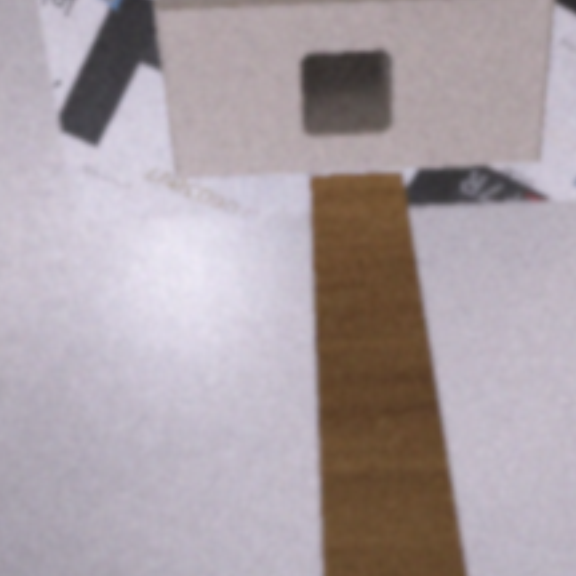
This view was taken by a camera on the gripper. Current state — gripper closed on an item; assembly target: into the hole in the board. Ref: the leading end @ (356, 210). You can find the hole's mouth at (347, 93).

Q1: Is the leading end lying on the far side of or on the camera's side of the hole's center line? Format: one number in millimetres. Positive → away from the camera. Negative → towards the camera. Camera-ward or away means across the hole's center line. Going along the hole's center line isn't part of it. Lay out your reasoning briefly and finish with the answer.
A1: Leading end at (356, 210), hole at (347, 93)
Gap along the axis ≈ 27.4 mm
Pushed straight in, it lands at (346, 119)
Its miss has a component of 25.4 px away from the camera
Scale that way ≈ 5.65 px/mm
Offset = 25.4 / 5.65 = 4.5 mm
So: +4.5
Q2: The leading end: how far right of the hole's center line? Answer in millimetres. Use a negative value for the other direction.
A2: -0.7
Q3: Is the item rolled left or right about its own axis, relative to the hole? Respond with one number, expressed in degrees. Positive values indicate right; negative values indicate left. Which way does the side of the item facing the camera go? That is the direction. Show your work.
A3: Across its leading end, its midline runs from (311, 211) to (402, 208)
Matched to the hole, that would run from (311, 211) to (402, 208)
So it's rolled about 0°
So: 0
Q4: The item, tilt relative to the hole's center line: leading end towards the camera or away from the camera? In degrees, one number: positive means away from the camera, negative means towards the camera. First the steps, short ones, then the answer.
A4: If it were straight, the item would be seen about 32° from end-on
It's seen about 38° from end-on
Its tail end leans 38 - 32 = 6° away from the camera, so its leading end points towards the camera
So: -6
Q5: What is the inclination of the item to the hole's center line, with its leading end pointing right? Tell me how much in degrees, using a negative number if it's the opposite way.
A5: +1
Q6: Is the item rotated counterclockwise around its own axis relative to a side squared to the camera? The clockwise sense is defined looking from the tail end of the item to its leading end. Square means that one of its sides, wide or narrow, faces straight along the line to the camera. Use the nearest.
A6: No
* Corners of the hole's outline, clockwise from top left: (300, 54), (392, 50), (392, 132), (303, 135)
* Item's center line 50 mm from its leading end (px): (386, 529)
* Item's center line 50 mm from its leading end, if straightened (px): (390, 493)
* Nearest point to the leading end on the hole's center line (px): (358, 181)
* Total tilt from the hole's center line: 6°
